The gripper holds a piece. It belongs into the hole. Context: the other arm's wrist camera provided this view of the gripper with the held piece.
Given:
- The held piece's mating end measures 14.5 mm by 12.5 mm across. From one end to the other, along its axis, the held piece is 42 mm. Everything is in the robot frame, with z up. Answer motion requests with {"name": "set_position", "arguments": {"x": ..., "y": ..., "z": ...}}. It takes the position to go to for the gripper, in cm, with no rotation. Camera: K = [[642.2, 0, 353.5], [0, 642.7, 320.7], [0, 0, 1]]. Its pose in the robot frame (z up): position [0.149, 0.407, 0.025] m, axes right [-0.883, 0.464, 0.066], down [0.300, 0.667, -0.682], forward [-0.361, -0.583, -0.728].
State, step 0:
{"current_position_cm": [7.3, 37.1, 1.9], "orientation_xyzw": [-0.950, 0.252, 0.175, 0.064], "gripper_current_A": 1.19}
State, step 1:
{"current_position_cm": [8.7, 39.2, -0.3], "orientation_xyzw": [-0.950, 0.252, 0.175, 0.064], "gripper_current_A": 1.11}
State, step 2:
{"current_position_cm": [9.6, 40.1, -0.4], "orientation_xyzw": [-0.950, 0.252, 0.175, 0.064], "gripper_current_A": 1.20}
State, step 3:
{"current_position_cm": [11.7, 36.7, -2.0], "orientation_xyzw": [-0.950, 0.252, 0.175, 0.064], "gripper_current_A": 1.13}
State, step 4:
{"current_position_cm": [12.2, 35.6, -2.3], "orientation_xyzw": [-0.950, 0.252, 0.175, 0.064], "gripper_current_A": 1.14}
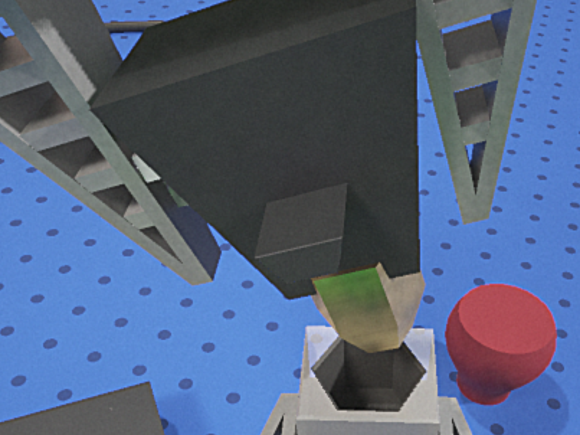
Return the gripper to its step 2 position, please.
{"name": "set_position", "arguments": {"x": 9.6, "y": 40.1, "z": -0.4}}
